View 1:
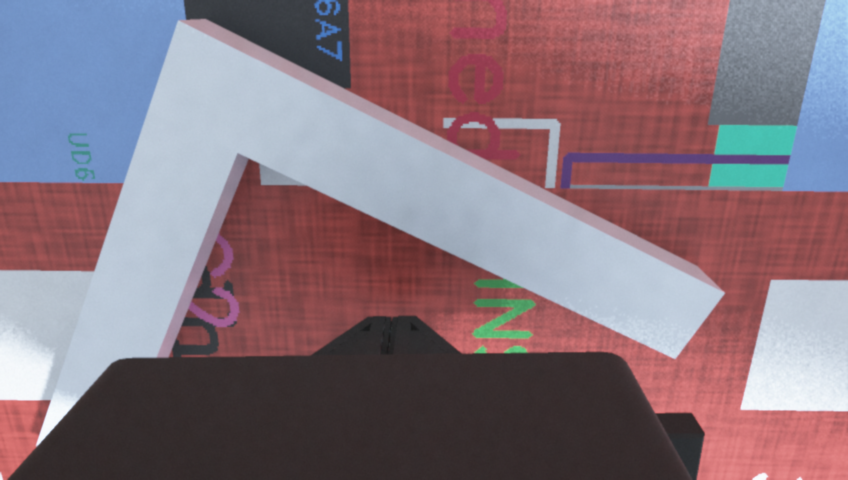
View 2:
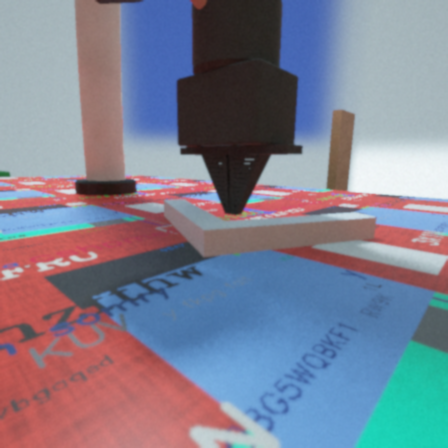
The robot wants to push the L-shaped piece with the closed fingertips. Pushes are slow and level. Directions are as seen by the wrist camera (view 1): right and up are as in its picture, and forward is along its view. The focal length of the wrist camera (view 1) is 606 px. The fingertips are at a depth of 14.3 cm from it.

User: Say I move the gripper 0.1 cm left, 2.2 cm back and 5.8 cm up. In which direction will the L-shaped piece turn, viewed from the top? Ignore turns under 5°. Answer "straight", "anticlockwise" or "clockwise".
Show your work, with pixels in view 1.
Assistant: The push goes from (392, 329) to (382, 55).
In view 1, it goes mostly up.
The center of mass is at (303, 252). Projected to the push's height, it's at (300, 256).
The push's line passes right of the center of mass.
Pushing up, right of the center of mass, turns it counterclockwise.
Answer: anticlockwise

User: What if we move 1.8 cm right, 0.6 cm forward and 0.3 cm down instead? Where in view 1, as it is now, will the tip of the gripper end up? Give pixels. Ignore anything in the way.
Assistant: (467, 337)

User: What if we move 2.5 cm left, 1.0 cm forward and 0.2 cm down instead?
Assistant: (294, 331)

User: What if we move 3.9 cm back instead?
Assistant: (381, 362)
